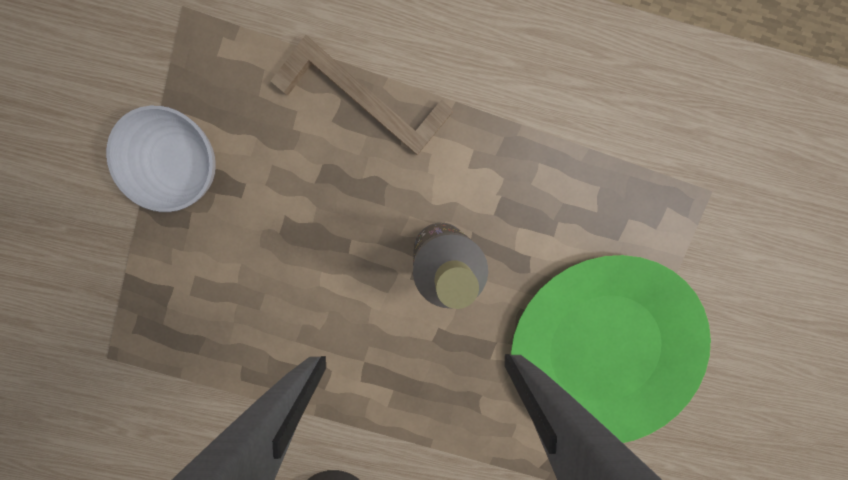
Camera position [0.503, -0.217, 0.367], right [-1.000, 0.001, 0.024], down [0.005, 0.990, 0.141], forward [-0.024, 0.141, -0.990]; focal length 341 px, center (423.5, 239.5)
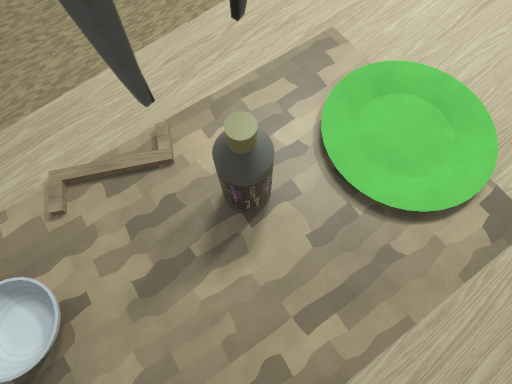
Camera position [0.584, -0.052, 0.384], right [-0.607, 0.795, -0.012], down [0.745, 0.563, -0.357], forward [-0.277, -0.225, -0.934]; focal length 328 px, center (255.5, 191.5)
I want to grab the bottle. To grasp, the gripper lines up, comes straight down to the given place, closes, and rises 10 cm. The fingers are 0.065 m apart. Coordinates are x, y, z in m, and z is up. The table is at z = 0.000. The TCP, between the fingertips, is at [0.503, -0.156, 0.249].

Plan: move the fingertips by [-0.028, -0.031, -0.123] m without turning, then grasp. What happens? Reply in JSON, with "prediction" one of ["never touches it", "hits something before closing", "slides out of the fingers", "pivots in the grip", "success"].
{"prediction": "never touches it"}

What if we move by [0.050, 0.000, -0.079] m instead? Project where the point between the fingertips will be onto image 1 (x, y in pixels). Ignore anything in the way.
[330, 296]

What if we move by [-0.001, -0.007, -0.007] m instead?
[419, 335]
